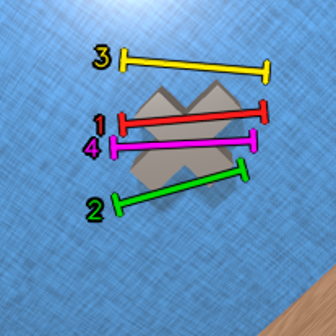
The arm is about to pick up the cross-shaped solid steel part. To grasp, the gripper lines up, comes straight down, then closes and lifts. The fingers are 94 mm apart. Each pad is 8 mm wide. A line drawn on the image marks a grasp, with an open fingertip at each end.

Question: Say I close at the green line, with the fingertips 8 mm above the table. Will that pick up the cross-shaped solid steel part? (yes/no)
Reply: no
